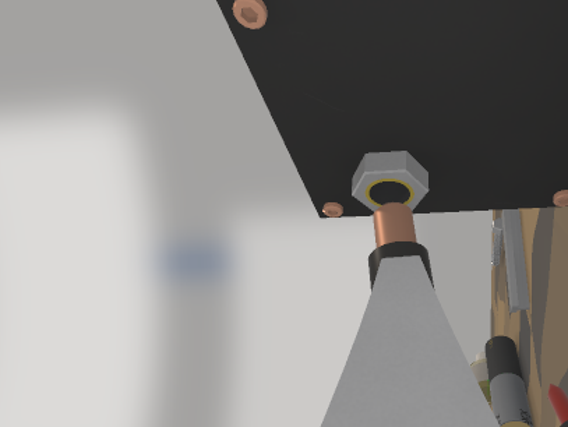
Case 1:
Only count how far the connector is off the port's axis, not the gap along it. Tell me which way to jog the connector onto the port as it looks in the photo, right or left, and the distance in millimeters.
Left, 0.7 millimeters
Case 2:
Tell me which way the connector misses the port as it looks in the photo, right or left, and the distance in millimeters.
Right, 0.7 millimeters
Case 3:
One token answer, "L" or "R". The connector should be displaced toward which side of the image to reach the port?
L
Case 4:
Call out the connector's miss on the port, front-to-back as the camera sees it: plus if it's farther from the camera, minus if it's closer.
+3.4 mm
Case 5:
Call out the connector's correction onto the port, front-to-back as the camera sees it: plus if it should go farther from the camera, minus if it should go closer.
-3.4 mm
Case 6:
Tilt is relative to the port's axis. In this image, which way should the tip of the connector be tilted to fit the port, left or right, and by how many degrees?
Right, 8 degrees
